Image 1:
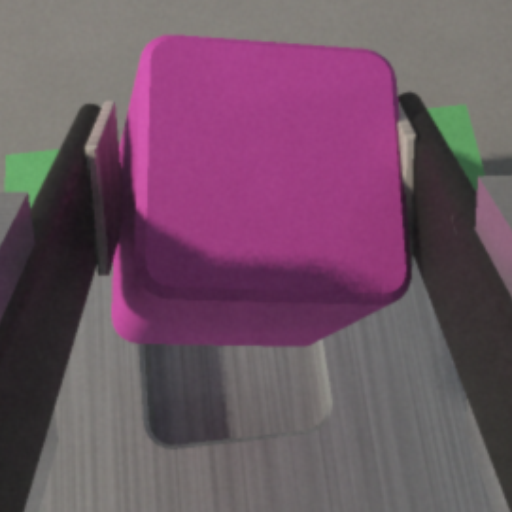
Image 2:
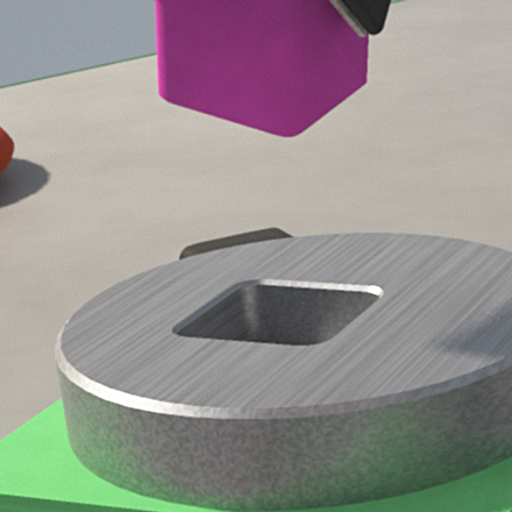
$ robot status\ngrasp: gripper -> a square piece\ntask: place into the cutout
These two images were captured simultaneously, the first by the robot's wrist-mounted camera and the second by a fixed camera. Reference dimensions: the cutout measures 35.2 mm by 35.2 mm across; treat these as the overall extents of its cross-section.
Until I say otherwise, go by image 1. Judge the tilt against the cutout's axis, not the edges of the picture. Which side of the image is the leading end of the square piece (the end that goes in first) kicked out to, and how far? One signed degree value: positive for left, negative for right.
12°
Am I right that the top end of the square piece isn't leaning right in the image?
No
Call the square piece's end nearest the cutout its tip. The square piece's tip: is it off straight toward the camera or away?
Away, by 10°.
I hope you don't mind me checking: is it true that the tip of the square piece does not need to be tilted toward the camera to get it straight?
No
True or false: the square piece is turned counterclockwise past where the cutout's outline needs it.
False
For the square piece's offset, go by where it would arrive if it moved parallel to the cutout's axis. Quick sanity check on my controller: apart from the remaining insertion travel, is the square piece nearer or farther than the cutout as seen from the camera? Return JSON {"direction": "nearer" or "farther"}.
{"direction": "farther"}
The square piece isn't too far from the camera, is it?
Yes, it is.
